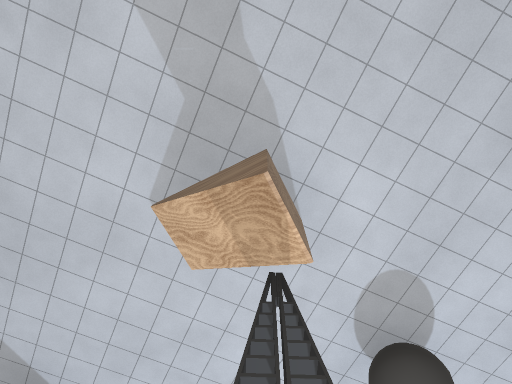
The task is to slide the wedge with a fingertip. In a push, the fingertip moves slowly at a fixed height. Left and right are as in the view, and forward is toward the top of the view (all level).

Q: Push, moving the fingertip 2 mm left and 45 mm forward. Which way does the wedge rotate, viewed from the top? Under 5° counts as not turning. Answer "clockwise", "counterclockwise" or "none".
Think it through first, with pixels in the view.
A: The push goes from (275, 276) to (273, 207).
In the view, it goes mostly up.
The center of mass is at (241, 215).
The push's line passes right of the center of mass.
Pushing up, right of the center of mass, turns it counterclockwise.
Answer: counterclockwise

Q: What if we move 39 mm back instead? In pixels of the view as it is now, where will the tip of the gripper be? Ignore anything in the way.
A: (274, 329)
